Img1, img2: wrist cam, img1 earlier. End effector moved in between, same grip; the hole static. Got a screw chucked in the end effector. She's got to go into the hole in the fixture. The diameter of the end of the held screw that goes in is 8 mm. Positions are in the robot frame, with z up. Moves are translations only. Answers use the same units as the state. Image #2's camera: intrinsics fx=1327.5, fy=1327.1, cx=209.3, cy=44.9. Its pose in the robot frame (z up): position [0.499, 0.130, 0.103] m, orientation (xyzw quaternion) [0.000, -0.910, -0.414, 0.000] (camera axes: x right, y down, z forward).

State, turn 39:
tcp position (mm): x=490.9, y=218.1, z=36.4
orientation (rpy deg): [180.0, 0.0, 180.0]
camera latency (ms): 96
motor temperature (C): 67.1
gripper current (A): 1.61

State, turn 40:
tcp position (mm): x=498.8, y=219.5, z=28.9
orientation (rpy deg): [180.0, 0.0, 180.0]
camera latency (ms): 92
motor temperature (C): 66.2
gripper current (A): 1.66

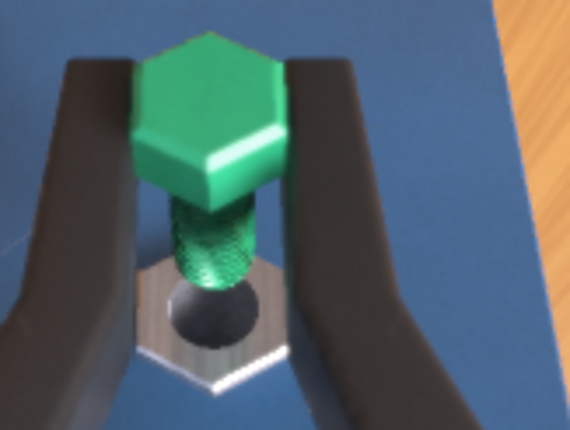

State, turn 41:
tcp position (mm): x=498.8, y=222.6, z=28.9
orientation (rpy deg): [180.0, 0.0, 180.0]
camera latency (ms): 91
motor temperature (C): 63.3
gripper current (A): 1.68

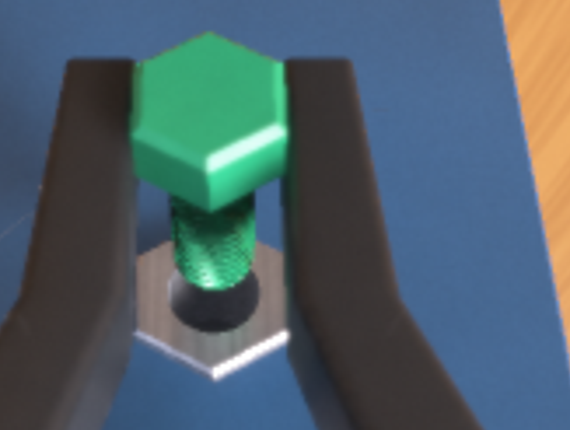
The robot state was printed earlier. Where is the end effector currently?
x=498.8, y=222.6, z=28.9
